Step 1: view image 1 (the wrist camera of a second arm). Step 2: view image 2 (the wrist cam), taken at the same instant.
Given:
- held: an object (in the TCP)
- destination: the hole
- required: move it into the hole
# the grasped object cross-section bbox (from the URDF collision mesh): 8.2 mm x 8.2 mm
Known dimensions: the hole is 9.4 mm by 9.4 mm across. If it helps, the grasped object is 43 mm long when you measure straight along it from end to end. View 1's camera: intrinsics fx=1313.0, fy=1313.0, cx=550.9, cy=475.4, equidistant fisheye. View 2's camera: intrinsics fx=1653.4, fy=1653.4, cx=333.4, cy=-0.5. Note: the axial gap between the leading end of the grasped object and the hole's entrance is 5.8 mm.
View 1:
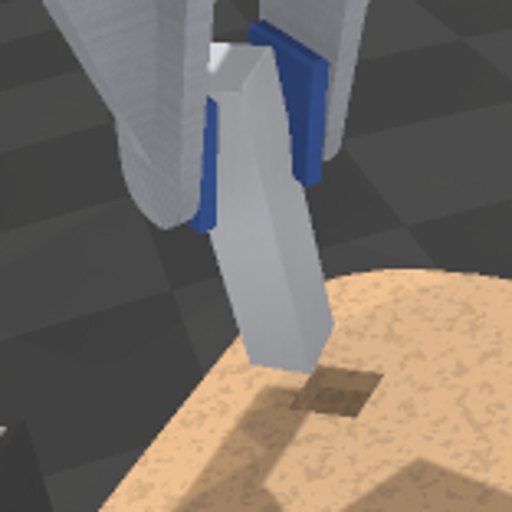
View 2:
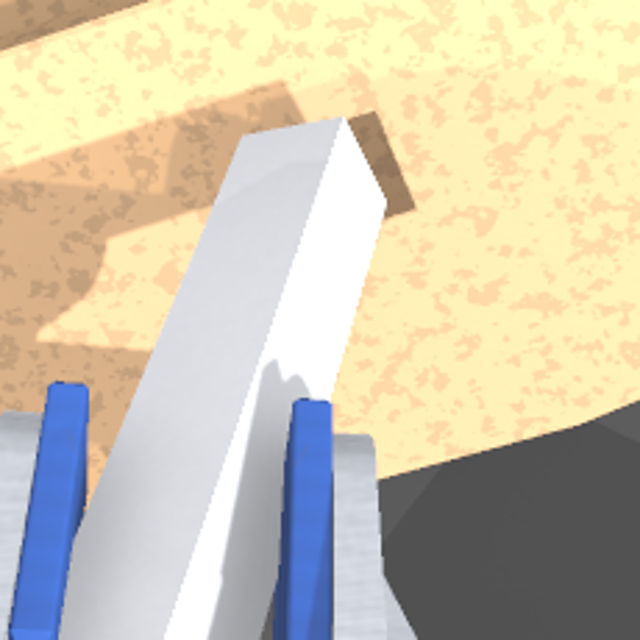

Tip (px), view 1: x=293, y=346
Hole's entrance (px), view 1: x=335, y=390
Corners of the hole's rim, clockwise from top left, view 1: x=317, y=365, x=384, y=373, x=355, y=417, x=286, y=407
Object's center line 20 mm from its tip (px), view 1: x=261, y=228
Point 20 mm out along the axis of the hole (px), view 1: x=311, y=250
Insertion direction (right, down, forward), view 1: [0.05, 0.77, 0.63]
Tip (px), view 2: x=315, y=166
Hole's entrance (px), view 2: x=338, y=179
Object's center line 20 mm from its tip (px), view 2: x=243, y=372
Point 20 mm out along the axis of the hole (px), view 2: x=332, y=341
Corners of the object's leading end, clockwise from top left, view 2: x=243, y=133, x=344, y=113, x=387, y=199, x=288, y=216
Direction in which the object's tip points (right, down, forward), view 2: [0.22, -0.57, 0.79]
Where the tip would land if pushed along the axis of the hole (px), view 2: x=318, y=125
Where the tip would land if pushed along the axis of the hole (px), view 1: x=300, y=384

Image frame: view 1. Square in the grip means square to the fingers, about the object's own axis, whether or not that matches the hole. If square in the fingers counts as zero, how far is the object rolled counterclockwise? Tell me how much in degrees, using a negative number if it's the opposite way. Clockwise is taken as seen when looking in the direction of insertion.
29

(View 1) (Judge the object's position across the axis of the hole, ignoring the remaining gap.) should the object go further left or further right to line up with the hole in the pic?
further right

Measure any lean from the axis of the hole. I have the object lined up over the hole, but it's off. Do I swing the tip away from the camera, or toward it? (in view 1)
Toward the camera.

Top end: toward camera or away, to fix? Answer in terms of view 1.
away

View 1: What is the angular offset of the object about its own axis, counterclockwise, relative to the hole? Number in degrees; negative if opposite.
1

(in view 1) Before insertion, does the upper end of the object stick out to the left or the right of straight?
left

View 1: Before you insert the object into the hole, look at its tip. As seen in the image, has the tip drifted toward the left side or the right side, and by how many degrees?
The right side, 3 degrees

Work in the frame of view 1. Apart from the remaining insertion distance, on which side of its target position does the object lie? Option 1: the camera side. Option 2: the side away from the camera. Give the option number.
2

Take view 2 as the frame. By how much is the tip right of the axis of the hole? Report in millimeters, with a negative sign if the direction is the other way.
-1.7

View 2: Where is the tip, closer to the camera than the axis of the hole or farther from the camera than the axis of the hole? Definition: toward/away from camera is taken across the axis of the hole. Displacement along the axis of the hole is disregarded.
Closer
